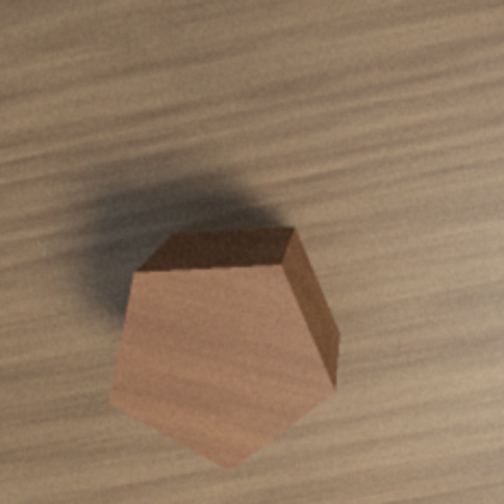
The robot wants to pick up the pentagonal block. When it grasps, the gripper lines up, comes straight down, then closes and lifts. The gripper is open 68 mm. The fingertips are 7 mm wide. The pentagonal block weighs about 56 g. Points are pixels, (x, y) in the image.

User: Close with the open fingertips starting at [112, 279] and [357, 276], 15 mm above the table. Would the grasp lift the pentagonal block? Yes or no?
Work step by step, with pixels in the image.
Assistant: Way in: clear.
The fingers overlap it by 29 mm from their tips.
Width at the pads: 43 mm
Once gripped, the pads press on it about 20° from head-on.
Weight: about 56 g
Center of mass: [231, 333], 14 mm horizontally from the middle of where it's gripped
The pads can hold that.
Answer: Yes
